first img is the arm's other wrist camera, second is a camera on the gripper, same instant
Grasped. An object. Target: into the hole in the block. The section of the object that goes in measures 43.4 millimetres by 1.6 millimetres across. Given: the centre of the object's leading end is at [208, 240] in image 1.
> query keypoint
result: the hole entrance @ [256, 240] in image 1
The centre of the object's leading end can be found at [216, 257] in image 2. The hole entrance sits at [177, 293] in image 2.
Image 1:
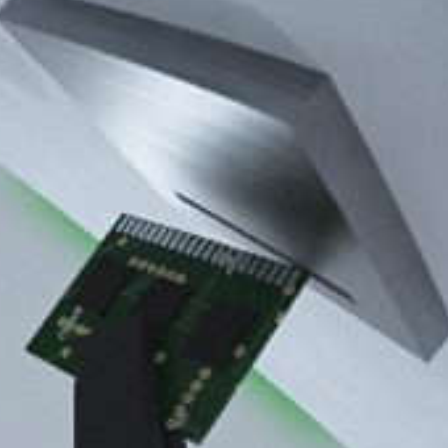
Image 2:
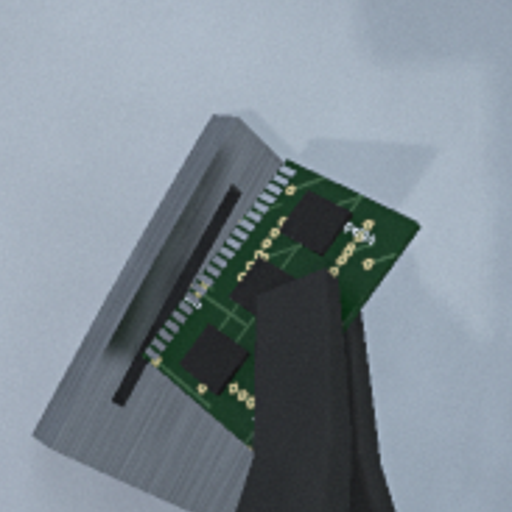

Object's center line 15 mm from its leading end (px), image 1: [160, 309]
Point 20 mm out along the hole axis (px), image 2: [252, 319]
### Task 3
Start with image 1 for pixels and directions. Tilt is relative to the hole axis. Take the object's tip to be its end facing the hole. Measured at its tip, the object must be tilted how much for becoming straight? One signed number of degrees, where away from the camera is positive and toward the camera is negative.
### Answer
-10°
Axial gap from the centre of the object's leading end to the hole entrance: 4.3 mm
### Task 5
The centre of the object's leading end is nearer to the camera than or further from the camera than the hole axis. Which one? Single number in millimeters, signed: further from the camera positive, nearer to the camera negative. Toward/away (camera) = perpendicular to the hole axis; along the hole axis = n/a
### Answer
5.7
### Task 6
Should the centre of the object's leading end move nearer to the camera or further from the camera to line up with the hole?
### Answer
Nearer
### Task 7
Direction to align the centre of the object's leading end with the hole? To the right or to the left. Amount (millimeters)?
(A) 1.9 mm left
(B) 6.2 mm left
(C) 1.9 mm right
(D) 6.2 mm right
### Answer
D
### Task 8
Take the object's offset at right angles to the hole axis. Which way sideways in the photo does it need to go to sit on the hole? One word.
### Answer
right
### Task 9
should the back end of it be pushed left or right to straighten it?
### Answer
left
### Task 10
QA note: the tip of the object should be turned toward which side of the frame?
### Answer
Right
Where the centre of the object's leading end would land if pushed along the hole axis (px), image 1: [224, 221]
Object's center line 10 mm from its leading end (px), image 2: [250, 279]
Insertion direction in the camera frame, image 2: [-0.66, -0.28, 0.69]
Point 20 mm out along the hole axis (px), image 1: [179, 331]
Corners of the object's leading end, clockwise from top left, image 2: [285, 159], [290, 164], [147, 356], [141, 353]
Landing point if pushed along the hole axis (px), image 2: [200, 253]
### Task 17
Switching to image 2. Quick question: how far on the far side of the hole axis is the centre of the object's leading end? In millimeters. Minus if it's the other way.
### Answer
2.3
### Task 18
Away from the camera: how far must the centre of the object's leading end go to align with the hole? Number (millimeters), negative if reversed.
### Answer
-2.3
